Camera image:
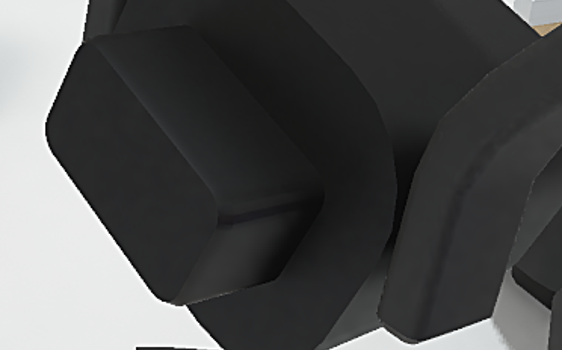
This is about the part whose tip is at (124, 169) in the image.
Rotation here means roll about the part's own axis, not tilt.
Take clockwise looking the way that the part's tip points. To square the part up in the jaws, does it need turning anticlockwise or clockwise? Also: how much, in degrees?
19 deg clockwise
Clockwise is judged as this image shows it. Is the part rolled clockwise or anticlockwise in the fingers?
clockwise
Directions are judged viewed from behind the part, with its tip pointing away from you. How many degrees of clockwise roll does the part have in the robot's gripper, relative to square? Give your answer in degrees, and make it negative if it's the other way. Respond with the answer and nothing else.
-19
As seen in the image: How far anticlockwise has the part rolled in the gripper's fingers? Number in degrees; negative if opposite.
-19
